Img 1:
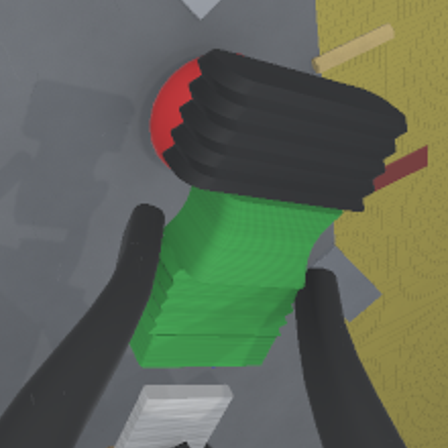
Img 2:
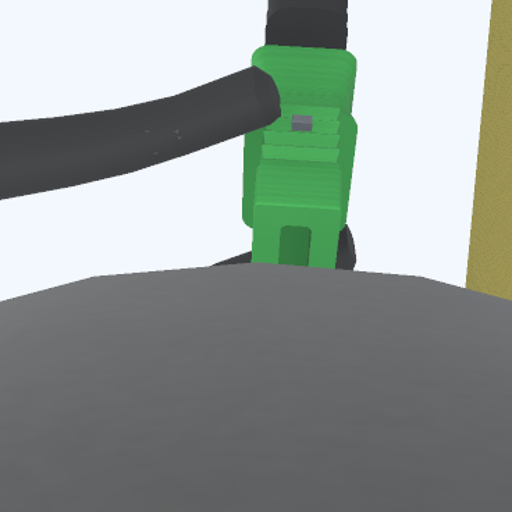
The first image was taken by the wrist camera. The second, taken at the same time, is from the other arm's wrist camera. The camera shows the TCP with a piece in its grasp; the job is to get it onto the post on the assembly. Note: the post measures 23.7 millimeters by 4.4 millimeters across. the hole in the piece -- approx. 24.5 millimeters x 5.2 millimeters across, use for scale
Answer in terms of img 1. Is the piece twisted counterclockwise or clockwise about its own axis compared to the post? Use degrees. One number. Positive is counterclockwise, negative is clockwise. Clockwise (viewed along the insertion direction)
2
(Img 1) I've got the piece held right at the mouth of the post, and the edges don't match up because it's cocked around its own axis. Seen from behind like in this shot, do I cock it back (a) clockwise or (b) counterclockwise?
a
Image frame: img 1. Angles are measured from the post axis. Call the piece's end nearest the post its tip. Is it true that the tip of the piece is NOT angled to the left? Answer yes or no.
yes
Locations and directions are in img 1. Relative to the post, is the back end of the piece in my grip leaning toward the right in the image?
No
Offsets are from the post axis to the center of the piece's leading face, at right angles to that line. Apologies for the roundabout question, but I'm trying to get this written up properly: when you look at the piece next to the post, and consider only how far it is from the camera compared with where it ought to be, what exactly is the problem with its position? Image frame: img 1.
It's too far from the camera
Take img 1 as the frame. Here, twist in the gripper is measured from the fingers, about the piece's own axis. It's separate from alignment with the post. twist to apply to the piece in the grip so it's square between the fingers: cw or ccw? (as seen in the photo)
cw
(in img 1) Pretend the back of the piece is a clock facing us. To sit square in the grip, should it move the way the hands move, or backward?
It should move the way the hands move, 25°.
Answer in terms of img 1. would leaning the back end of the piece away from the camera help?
no
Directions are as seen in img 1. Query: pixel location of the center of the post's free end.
x=189, y=391
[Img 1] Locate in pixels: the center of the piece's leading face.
x=193, y=347
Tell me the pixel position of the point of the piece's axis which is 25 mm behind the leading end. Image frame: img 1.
x=231, y=263
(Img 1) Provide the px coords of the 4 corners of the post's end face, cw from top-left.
x=142, y=385, x=227, y=384, x=234, y=397, x=148, y=399
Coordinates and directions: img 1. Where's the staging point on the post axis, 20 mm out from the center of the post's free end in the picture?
x=221, y=332
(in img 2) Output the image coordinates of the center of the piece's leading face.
x=292, y=276
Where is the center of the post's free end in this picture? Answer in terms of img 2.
x=257, y=313
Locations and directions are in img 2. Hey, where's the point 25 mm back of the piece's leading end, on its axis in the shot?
x=297, y=180
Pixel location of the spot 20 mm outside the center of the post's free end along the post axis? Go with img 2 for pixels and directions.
x=257, y=230
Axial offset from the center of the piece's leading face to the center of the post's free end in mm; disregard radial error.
9 mm
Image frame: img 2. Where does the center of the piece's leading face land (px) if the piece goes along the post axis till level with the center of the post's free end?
x=293, y=315
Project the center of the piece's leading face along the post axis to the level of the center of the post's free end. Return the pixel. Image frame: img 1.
x=179, y=373
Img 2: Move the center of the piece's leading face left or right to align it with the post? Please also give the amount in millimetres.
6 mm left
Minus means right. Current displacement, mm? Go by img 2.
-6 mm
